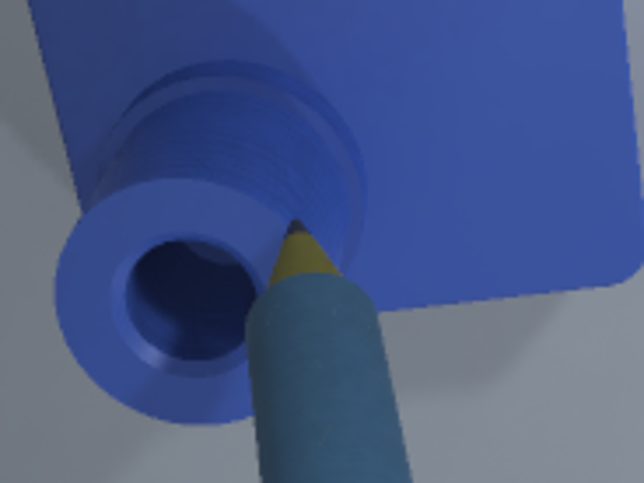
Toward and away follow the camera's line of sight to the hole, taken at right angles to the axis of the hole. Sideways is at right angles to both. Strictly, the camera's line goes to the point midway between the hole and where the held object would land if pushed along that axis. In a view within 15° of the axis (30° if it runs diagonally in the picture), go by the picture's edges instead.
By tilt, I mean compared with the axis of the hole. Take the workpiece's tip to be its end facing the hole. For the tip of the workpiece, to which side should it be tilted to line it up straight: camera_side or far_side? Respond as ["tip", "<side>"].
["tip", "far_side"]

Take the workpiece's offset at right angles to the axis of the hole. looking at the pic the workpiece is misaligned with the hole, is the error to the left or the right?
to the right

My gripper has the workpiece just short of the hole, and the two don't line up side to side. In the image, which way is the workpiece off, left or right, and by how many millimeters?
Right, 8.8 mm

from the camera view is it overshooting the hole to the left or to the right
to the right

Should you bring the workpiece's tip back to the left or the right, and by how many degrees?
The right, 13°

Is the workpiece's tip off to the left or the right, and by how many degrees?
The left, 13°

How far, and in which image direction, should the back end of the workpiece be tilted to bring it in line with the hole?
13° to the left

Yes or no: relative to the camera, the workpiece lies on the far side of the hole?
No

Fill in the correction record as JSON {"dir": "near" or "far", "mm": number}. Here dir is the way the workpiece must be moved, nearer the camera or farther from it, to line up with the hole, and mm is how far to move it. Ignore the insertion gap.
{"dir": "far", "mm": 16.1}
